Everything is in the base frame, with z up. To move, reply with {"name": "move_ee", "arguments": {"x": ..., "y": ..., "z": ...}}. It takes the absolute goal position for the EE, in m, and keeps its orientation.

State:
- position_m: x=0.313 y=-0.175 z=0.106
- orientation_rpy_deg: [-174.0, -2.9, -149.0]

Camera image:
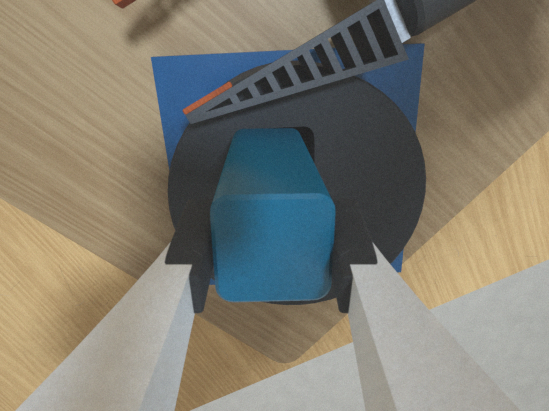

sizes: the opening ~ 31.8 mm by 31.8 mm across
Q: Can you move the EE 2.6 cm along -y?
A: {"name": "move_ee", "arguments": {"x": 0.313, "y": -0.201, "z": 0.106}}
